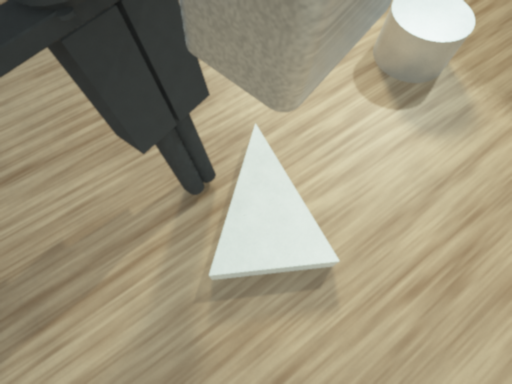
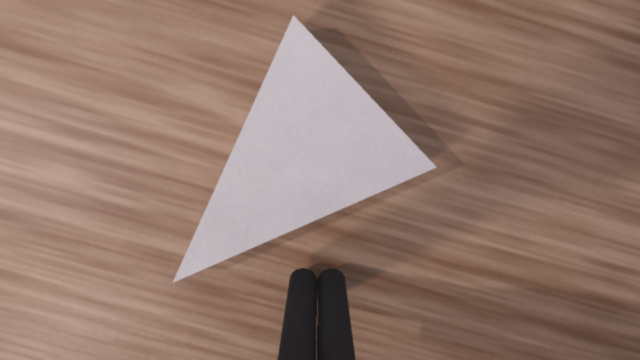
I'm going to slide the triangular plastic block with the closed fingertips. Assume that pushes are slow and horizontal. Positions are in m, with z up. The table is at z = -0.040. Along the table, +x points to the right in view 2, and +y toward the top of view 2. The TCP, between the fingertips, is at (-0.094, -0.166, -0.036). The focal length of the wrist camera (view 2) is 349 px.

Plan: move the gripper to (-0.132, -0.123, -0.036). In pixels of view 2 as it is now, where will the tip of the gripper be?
(217, 175)

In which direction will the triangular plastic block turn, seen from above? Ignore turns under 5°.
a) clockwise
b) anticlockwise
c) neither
a

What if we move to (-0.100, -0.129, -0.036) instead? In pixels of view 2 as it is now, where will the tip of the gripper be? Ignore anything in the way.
(303, 191)

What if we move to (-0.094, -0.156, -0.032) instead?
(317, 262)
